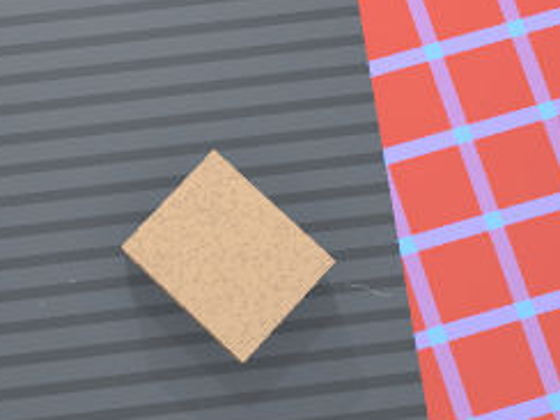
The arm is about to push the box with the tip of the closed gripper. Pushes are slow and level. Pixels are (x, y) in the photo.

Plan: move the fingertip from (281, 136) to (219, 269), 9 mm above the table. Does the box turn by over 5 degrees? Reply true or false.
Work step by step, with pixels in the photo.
In the photo, it goes mostly down.
The center of mass is at (225, 256).
The push's line passes through the center of mass.
Pushing down, through the center of mass, slides it with almost no turn.
Answer: false
